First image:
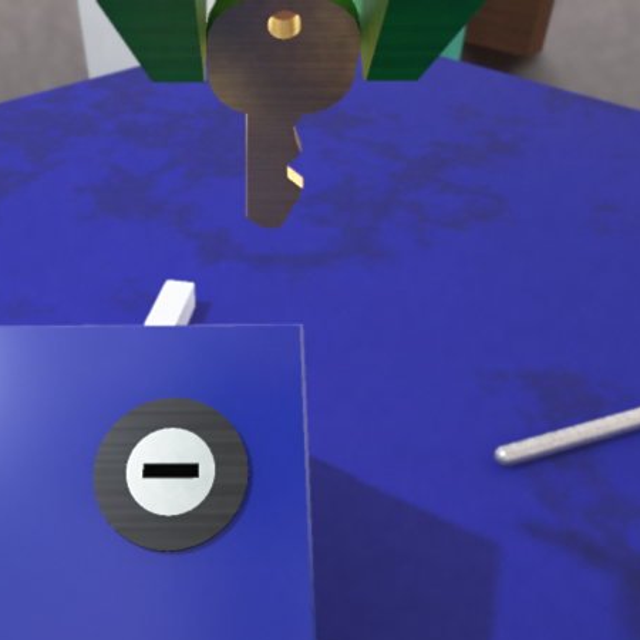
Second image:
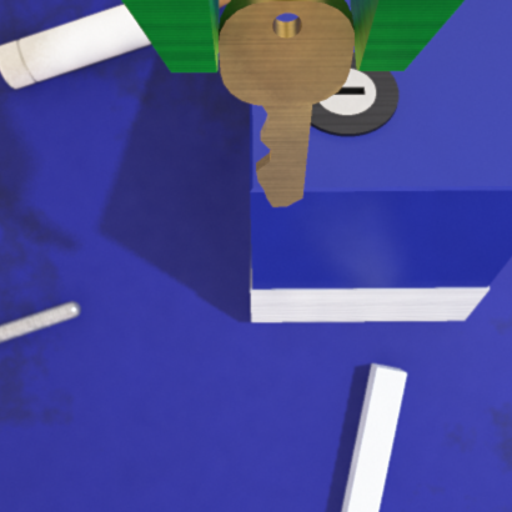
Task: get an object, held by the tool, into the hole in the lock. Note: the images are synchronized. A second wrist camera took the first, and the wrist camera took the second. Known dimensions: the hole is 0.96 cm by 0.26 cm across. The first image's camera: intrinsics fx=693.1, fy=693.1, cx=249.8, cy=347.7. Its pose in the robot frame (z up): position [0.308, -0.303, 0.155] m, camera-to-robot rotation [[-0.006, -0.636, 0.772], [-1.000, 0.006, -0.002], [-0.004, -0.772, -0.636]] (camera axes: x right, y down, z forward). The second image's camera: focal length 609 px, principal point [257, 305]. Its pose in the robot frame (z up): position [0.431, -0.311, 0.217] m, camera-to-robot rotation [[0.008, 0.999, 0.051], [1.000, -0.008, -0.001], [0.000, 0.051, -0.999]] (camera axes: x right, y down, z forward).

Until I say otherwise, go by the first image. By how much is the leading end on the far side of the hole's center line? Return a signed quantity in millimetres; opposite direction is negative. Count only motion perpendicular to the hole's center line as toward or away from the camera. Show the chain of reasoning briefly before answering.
The first image: leading end at [271, 223], hole at [170, 470]
The second image: leading end at [279, 202], hole at [345, 91]
Let g be the gap along the axis, d the offset away from the first image's camera, and s the offset to the right in the first image
s ≈ 21.3 mm
In the first image it looks 31.8 mm out along the axis: 0.26 g + 0.91 d - 0.33 s = 31.8
In the second image it looks -22.5 mm out along the axis: 0.69 g - 0.69 d - 0.21 s = -22.5
Solving: g = 12.9 mm, d = 39.0 mm
Answer: 39.0

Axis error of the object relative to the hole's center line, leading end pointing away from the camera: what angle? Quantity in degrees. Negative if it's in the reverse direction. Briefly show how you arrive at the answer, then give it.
Leading end at [271, 223]
30 mm back along its center line: [279, 100]
If it were straight, that would be at [277, 98]
The difference has a component of 1.5 px closer to the camera
At about 5.68 px/mm, that's 1.5 / 5.68 = 0.3 mm
Its tail end leans asin(0.3 / 30) = 1° that way, so its leading end points farther from the camera
Answer: 1
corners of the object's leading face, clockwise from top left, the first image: [264, 218], [279, 218], [279, 228], [264, 228]
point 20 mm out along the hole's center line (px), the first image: [155, 437]
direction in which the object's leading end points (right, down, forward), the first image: [-0.01, 0.39, 0.92]
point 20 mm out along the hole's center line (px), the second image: [357, 23]
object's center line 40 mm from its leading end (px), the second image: [285, 40]
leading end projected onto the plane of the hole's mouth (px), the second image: [277, 235]
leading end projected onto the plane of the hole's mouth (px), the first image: [269, 261]

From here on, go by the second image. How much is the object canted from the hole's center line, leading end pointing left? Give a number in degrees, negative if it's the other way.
0
